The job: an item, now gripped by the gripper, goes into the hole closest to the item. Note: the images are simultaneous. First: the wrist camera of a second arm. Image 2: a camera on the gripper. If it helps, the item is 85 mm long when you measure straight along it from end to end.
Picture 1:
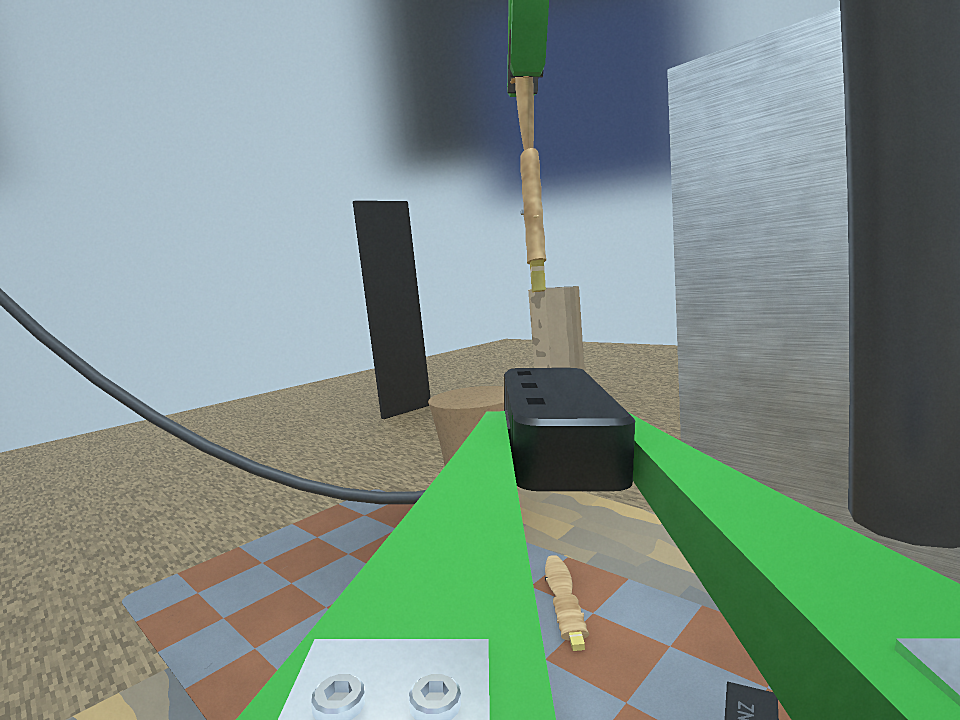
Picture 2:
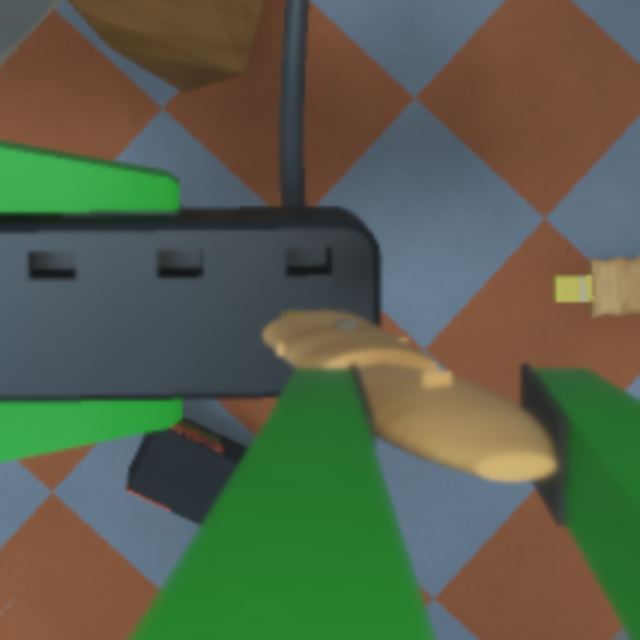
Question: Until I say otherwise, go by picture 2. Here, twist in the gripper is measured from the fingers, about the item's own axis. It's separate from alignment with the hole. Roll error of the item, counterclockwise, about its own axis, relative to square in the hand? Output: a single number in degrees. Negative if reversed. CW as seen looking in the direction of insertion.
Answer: 0.4

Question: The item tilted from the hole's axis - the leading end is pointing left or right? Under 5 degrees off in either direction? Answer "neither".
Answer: left
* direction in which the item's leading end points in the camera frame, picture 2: [-0.15, -0.05, 0.99]
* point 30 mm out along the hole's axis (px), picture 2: (329, 300)
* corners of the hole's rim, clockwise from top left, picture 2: (285, 247), (331, 247), (331, 275), (285, 276)
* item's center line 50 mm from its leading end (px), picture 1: (526, 122)
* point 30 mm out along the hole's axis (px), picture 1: (524, 276)
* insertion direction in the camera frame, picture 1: [0.01, 0.99, 0.16]
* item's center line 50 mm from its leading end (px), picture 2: (402, 390)
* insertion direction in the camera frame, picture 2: [-0.04, -0.12, 0.99]
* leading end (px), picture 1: (538, 291)
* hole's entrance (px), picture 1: (524, 373)
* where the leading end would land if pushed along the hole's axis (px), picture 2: (290, 288)
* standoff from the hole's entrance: 25.7 mm
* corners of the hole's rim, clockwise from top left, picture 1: (516, 371), (530, 371), (532, 375), (518, 375)
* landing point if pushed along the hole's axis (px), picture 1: (537, 374)
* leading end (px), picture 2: (305, 324)

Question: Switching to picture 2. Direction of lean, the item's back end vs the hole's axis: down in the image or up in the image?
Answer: up

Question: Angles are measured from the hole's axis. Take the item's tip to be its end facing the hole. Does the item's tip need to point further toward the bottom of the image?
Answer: No
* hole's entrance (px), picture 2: (308, 261)

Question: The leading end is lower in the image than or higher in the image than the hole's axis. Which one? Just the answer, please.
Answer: lower

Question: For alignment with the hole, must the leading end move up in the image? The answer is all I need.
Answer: yes

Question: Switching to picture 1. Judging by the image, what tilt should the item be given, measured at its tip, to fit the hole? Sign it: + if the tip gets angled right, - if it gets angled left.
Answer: -4.6°

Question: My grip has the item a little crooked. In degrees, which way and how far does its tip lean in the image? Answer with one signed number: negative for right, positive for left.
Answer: -4.6°
